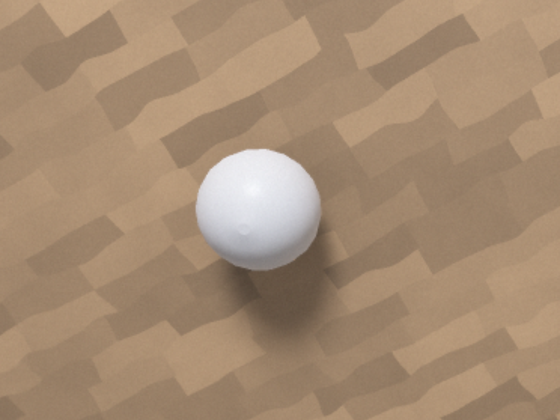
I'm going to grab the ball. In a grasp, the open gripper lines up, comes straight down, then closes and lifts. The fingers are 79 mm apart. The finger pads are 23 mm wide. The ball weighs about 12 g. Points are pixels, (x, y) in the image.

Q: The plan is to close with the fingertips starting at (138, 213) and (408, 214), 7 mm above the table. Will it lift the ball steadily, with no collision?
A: Yes
